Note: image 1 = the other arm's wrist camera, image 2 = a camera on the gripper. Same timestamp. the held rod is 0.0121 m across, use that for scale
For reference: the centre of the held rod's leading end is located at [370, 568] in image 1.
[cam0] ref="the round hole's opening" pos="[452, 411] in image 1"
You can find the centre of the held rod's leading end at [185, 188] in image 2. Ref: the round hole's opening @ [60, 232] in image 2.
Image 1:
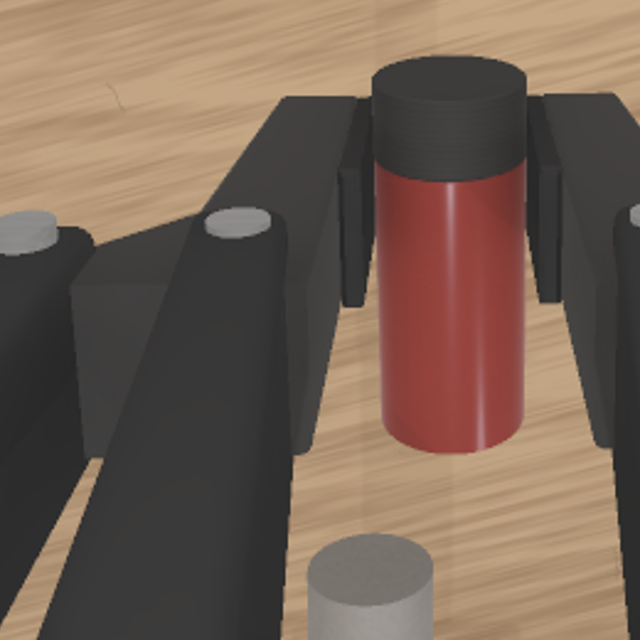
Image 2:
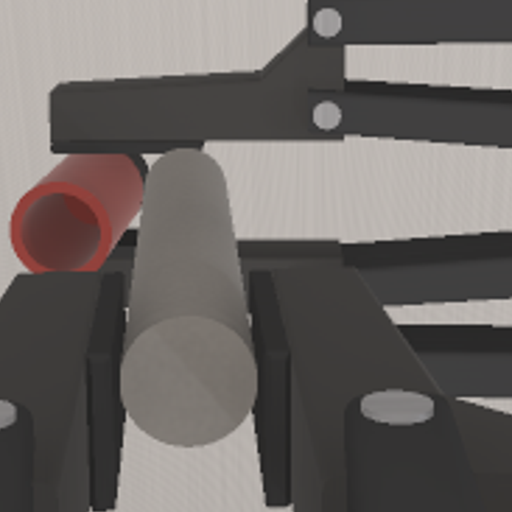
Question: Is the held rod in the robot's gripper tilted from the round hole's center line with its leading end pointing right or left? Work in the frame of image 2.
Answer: left

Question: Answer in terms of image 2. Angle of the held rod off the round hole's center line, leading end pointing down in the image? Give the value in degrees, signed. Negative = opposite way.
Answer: 0.8

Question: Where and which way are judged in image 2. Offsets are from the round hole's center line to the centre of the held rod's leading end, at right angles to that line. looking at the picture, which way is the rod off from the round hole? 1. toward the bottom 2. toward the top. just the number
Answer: 2
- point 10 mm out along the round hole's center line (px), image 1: [453, 488]
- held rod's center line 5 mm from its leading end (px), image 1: [370, 615]
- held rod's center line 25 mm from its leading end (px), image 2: [186, 227]
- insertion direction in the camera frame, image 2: [0.10, -0.24, 0.97]
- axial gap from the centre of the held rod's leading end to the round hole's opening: 0.40 cm
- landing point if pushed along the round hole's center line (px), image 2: [188, 182]
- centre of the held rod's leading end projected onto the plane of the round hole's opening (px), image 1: [369, 532]
